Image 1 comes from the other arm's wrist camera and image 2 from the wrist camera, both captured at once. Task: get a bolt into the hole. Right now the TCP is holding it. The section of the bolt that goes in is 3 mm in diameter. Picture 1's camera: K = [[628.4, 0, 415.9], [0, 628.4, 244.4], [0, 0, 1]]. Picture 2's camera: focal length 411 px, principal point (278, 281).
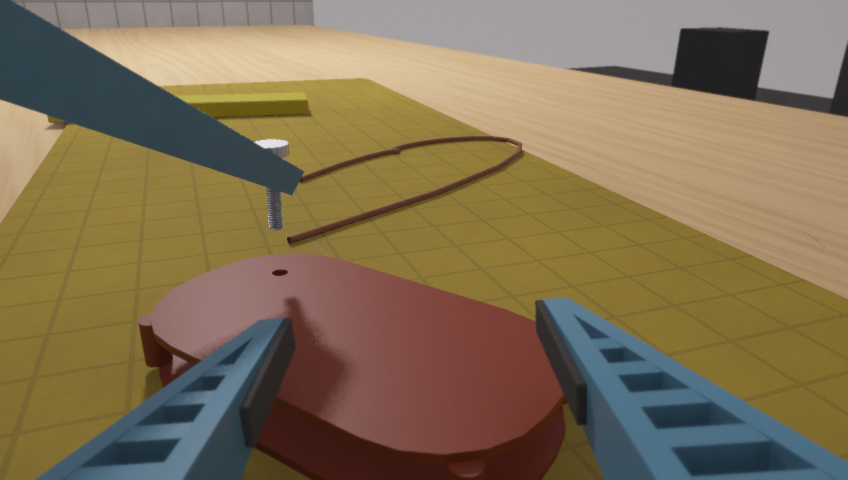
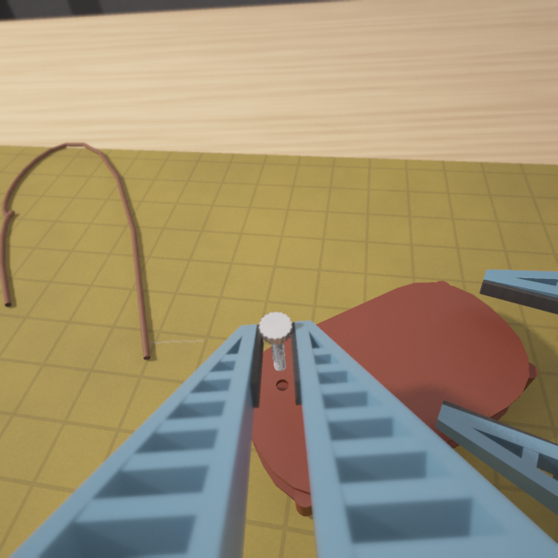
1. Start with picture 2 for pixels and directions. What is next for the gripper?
It's lined up and straight, so slide it straight in.
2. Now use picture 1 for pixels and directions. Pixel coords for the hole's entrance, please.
(280, 272)
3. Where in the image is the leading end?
(276, 228)
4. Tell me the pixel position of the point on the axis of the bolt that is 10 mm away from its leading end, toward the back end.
(272, 181)
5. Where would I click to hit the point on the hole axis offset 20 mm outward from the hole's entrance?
(272, 182)
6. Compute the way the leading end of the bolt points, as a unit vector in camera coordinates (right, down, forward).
[-0.01, 0.92, 0.38]
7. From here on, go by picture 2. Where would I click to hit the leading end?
(280, 366)
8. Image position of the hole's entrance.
(282, 385)
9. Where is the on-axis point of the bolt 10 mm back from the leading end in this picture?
(277, 344)
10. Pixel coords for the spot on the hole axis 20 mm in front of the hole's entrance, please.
(277, 344)
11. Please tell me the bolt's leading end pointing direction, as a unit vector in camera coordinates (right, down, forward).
[0.06, 0.66, 0.75]
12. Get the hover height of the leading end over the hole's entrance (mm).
10.1 mm
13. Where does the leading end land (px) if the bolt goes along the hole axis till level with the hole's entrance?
(282, 385)
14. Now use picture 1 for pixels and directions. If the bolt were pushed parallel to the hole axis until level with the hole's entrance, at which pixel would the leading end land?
(279, 272)
